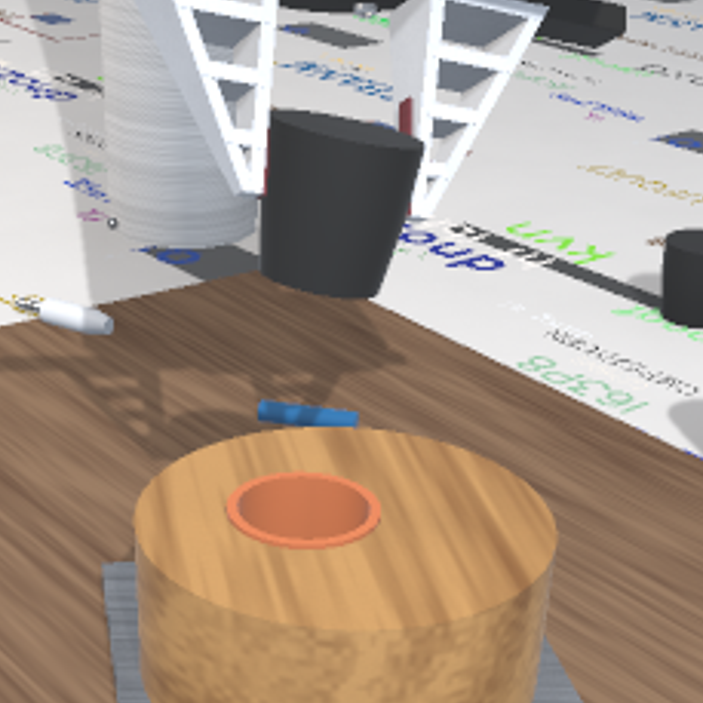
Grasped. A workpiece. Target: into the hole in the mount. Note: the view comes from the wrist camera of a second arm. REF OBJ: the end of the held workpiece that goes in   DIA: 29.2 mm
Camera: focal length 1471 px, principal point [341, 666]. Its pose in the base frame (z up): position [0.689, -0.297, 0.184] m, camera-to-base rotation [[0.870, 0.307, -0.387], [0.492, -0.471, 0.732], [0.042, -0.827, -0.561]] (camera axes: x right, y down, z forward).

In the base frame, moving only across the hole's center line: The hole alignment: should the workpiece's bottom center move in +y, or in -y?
+y
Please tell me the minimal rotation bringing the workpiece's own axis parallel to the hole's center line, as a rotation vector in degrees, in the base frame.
[10, -4, 0]
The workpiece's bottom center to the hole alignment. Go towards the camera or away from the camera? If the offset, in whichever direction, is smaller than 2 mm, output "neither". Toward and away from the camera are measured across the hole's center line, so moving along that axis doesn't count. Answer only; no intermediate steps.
away
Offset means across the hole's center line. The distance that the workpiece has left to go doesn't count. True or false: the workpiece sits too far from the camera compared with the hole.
False
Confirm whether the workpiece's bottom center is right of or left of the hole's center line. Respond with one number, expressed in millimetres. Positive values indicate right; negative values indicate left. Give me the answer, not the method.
2
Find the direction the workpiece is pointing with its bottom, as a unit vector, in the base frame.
[-0.08, -0.17, -0.98]
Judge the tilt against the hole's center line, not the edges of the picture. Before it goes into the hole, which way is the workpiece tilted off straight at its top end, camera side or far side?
Far side
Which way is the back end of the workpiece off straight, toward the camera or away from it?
Away from the camera, by 6°.
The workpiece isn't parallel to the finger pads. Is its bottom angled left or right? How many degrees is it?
1° right
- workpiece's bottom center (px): [318, 280]
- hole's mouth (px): [303, 506]
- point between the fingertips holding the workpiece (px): [333, 207]
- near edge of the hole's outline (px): [302, 539]
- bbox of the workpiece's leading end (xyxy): [258, 262, 378, 299]
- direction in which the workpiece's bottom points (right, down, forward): [-0.19, 0.87, 0.46]
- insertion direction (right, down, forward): [-0.04, 0.83, 0.56]
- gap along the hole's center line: 53 mm
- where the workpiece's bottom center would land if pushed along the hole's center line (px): [310, 515]
